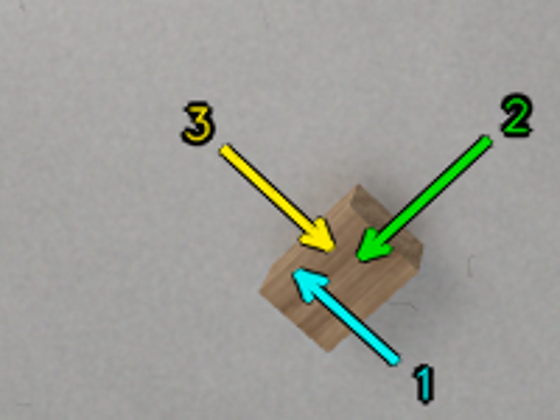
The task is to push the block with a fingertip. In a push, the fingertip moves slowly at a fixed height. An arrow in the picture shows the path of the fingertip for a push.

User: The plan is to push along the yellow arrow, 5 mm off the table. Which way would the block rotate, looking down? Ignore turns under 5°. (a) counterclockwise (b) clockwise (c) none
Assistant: c
